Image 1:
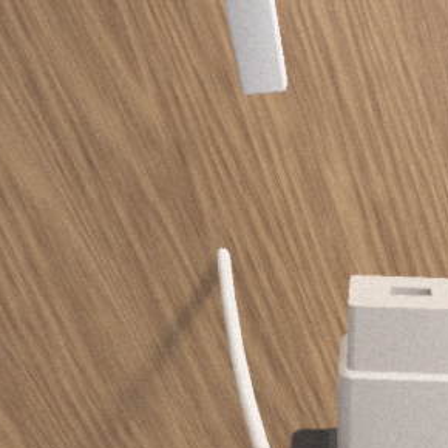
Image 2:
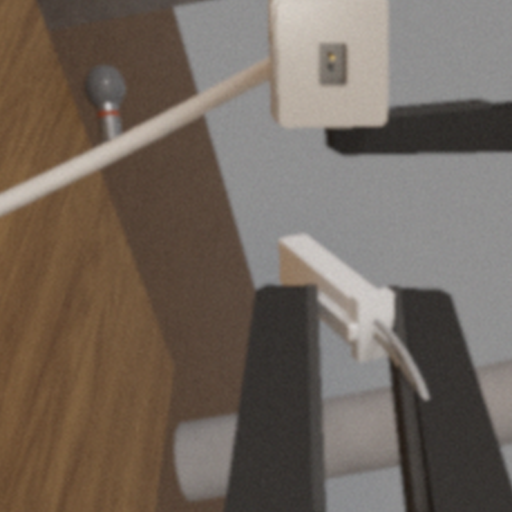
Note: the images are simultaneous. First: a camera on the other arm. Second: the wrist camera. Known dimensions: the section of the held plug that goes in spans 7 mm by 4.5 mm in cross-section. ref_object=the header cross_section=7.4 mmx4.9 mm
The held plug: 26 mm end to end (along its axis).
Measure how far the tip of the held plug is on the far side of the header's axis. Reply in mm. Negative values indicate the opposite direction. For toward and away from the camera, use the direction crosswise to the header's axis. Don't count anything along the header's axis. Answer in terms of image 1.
9

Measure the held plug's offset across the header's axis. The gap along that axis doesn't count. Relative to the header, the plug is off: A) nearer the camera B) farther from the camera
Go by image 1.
B

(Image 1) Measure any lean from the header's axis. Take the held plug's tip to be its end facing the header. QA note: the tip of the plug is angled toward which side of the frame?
Right

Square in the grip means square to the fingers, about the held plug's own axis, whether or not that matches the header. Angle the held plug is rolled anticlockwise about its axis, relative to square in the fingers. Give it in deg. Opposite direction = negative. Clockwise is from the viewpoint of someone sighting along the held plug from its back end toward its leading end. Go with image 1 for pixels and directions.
3.7

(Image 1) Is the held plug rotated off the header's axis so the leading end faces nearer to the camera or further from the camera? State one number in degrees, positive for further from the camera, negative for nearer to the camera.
22.2

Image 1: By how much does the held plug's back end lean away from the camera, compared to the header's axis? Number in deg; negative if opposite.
-22.2
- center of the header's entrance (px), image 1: [410, 291]
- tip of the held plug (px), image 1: [265, 88]
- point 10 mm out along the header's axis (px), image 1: [414, 233]
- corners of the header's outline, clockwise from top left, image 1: [388, 286], [430, 288], [432, 296], [389, 294]
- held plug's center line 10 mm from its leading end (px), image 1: [253, 22]
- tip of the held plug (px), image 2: [292, 257]
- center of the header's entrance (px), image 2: [333, 64]
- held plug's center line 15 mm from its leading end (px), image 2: [337, 295]
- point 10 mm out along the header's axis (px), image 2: [336, 69]
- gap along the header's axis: 31 mm
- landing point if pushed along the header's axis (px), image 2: [288, 210]
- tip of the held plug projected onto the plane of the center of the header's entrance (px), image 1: [270, 273]

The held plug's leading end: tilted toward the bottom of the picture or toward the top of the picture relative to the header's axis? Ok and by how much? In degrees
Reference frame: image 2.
5.8° up

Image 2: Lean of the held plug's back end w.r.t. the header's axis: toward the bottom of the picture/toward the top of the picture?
down

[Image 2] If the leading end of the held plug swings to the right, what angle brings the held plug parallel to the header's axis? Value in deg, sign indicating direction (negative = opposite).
22.3
